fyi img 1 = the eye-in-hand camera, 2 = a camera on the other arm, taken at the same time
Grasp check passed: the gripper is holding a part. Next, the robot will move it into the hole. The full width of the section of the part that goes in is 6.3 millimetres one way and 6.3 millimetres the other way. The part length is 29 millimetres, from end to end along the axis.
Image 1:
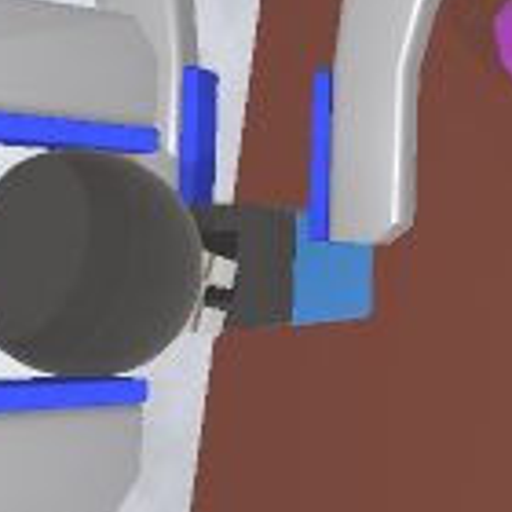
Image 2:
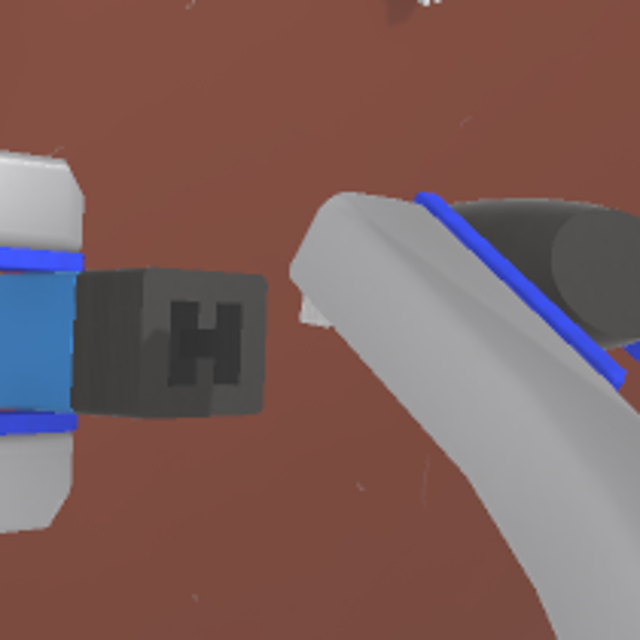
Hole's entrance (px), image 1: [199, 265]
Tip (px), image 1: [192, 293]
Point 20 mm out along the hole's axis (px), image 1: [102, 262]
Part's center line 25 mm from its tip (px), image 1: [52, 253]
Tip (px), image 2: [339, 288]
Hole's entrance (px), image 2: [206, 343]
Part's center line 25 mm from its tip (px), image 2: [579, 276]
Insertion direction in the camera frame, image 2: [-0.81, 0.03, 0.59]
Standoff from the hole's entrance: 12.7 mm
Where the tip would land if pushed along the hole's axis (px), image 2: [233, 291]
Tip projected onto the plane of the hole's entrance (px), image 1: [245, 292]
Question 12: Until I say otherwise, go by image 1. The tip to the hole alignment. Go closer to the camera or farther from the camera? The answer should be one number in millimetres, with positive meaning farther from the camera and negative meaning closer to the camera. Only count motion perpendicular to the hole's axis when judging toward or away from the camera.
4.2
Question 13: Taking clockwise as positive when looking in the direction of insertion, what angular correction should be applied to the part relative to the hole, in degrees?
-9°
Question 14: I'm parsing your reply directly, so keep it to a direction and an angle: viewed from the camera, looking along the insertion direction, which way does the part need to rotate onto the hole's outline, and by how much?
counterclockwise 9°
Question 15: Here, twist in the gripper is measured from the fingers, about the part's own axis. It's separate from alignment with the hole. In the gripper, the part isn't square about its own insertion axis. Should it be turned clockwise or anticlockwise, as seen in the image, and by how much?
anticlockwise, 9°
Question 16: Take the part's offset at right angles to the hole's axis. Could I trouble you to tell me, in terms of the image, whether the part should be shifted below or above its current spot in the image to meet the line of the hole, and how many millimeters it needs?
Above, 2.5 mm
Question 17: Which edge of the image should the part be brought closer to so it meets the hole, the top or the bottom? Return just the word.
top
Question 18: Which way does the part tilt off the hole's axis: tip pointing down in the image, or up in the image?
Down
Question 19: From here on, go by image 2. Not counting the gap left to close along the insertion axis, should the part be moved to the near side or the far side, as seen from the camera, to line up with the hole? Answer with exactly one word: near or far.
near
